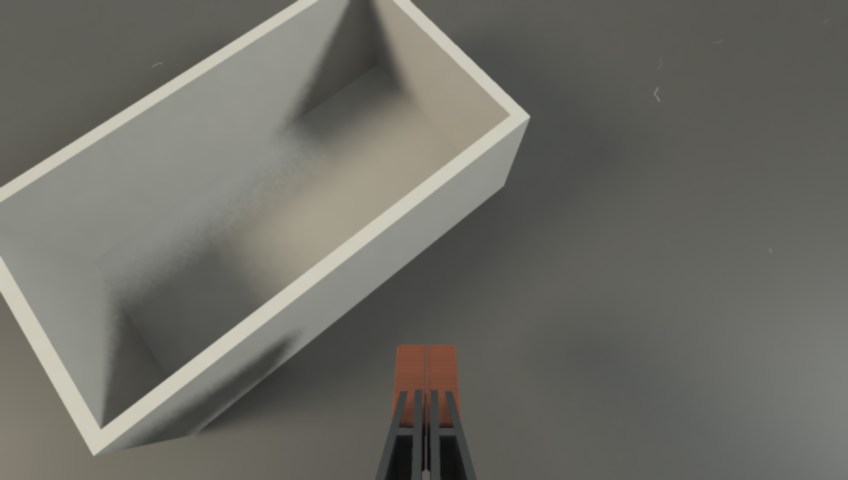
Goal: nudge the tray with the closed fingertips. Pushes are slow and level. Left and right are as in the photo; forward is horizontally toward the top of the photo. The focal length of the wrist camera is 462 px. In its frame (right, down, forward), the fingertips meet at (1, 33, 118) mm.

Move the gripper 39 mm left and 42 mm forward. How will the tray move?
It slides along with almost no turn.
